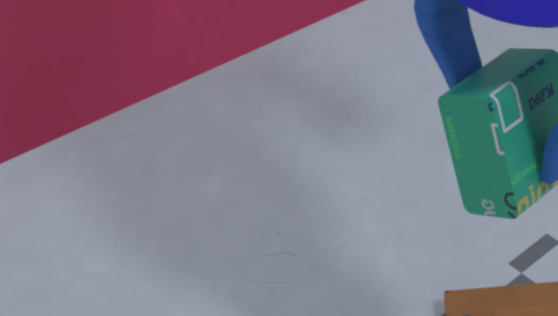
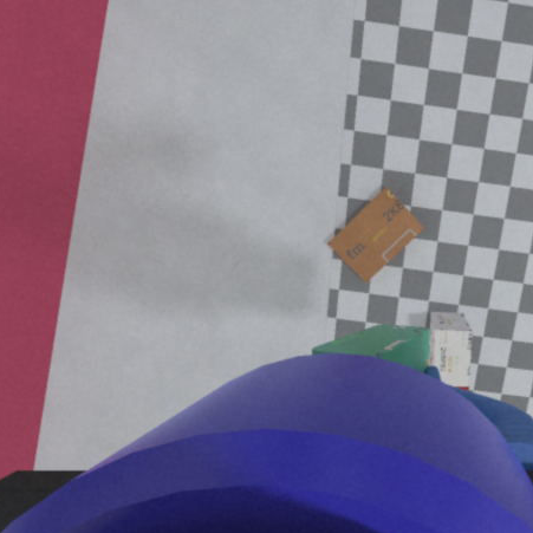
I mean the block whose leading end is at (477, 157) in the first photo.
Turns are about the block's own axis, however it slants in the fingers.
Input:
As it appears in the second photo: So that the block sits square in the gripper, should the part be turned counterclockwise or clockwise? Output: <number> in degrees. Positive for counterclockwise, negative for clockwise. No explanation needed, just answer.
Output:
22
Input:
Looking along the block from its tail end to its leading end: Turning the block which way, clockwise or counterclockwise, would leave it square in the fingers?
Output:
counterclockwise
